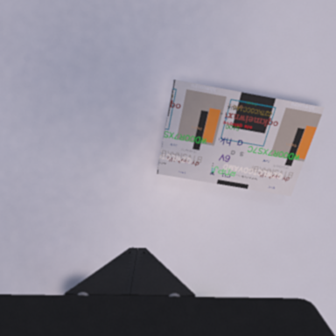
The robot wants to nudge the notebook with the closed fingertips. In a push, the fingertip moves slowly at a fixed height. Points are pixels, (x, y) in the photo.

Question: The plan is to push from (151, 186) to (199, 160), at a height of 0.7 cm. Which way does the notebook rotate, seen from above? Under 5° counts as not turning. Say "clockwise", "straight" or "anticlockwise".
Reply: clockwise
